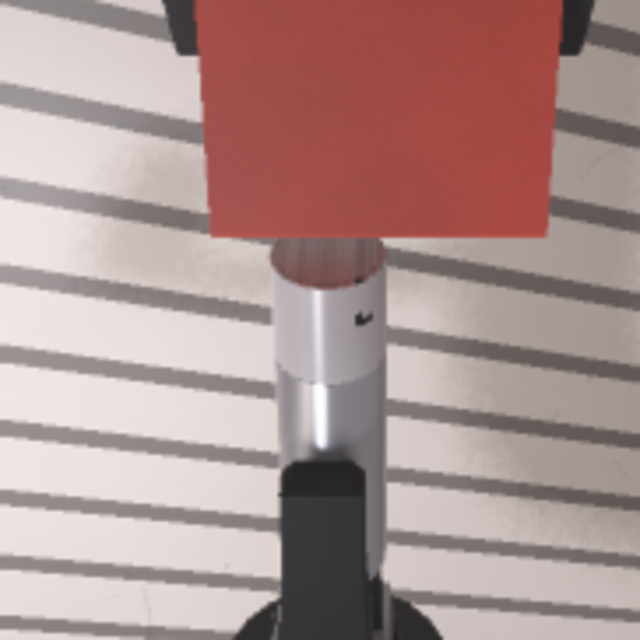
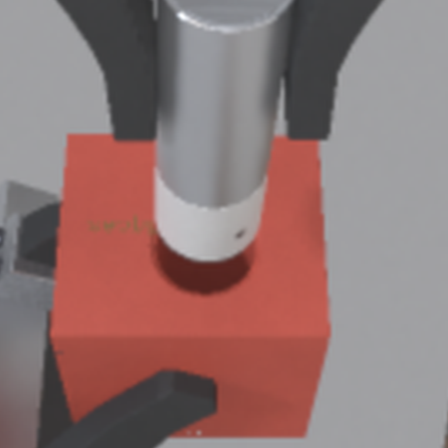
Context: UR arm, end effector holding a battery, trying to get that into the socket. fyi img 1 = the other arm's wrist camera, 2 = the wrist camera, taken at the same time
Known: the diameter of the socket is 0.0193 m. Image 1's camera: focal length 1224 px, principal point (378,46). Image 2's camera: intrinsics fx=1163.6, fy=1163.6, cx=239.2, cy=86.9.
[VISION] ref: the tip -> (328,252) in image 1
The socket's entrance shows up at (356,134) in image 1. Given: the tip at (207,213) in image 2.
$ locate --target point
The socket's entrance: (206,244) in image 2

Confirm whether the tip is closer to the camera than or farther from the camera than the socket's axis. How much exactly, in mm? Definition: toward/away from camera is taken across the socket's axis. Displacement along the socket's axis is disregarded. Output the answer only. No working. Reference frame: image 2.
4.6 mm closer
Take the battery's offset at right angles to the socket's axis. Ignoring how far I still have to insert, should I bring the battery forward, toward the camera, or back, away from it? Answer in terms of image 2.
I should bring it back.
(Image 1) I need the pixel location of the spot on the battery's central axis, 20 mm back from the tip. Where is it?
(330,353)
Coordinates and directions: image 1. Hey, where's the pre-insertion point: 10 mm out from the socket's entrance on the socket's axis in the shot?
(357,192)
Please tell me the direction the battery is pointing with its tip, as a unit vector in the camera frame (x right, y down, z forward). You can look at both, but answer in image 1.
[0.00, -0.90, -0.43]
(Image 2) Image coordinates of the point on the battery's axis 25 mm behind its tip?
(214,137)
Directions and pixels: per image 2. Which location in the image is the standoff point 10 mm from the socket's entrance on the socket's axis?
(206,219)
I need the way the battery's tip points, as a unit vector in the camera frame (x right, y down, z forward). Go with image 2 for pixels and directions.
[-0.06, 0.56, 0.82]
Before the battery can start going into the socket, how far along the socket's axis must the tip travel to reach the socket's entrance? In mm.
21.0 mm
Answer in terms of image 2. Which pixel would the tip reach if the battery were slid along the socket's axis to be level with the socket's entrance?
(206,266)
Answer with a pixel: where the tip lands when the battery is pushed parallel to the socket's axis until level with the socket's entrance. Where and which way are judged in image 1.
(325,134)
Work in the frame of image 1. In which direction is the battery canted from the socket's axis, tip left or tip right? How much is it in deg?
0°
